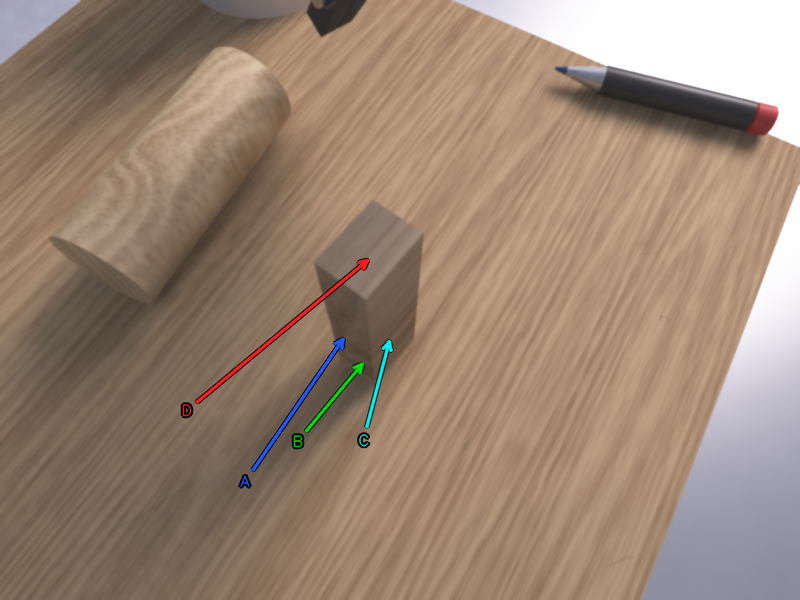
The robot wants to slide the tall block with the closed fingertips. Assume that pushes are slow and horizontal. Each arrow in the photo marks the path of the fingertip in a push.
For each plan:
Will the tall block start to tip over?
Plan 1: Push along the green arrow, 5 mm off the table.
No
